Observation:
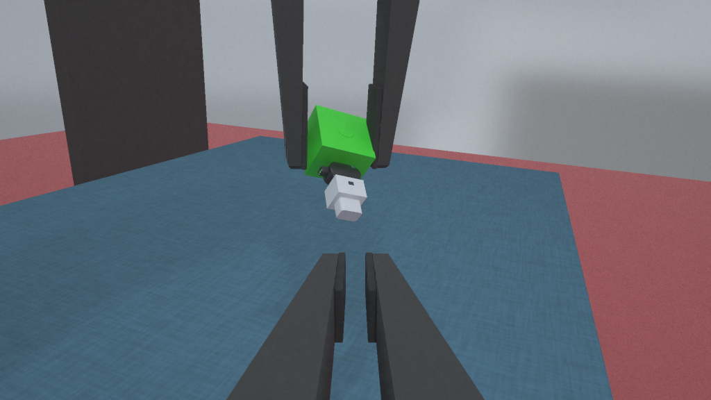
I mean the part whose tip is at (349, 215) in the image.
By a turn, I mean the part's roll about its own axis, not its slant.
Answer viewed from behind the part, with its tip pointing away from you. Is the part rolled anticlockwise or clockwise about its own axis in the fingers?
Anticlockwise
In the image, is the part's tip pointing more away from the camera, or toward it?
Toward
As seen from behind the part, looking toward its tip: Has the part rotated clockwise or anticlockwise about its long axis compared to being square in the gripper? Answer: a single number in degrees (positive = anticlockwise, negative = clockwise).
18
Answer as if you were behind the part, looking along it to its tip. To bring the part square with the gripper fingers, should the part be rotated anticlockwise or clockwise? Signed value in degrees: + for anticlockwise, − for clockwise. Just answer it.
-18
